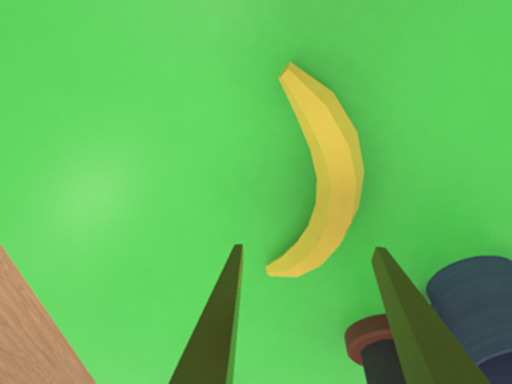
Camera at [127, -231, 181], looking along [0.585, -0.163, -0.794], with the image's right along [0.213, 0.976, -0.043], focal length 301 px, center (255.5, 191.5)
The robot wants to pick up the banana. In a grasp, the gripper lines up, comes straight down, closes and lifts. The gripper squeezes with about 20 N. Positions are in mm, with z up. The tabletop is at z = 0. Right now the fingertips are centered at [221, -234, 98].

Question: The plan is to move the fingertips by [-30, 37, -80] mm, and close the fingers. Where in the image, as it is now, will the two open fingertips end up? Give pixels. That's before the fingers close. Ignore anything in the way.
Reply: [307, 91] and [405, 91]

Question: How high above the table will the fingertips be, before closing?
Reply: 18 mm

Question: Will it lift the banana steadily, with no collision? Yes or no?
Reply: No

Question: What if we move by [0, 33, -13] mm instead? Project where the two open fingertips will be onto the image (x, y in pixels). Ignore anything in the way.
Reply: [322, 218] and [448, 220]

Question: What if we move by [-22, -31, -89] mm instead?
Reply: [196, 122] and [281, 123]

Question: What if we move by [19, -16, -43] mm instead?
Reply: [229, 217] and [322, 219]

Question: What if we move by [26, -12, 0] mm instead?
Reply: [231, 291] and [345, 294]
